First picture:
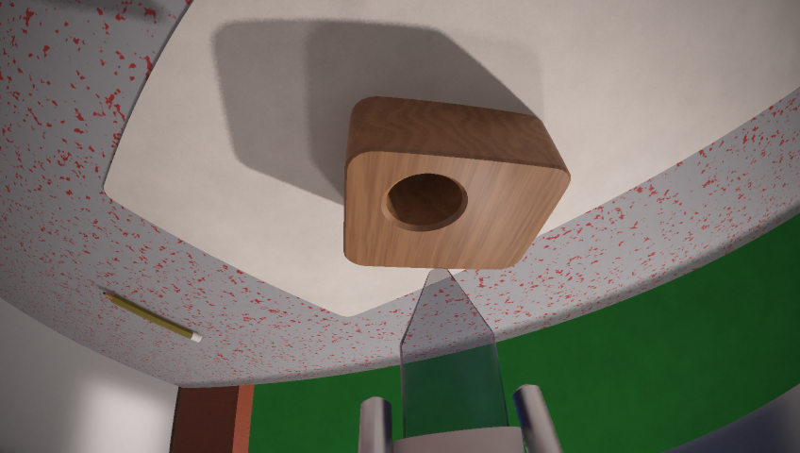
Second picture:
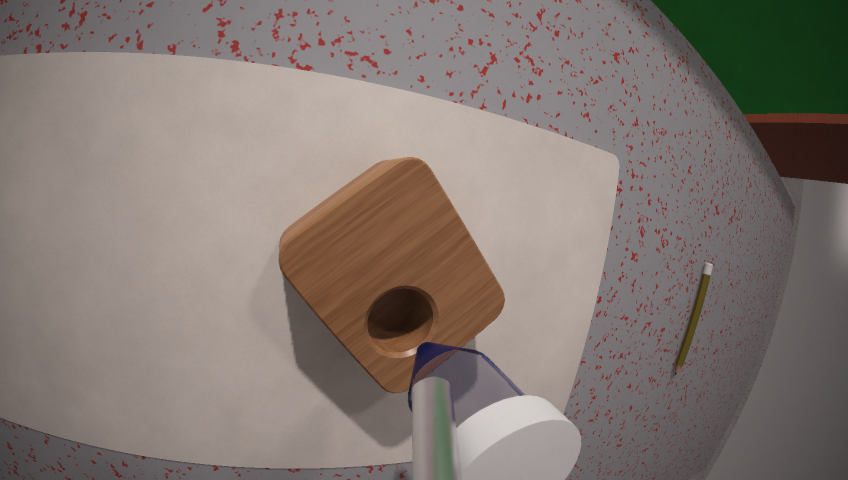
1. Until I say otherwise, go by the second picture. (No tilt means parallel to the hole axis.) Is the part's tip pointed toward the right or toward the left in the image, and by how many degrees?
Toward the right, 3°
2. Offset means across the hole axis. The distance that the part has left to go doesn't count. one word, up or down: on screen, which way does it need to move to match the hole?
down
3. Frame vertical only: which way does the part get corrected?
Toward the bottom
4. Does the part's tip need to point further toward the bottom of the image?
Yes
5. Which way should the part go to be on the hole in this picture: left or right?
right
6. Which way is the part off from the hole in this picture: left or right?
left
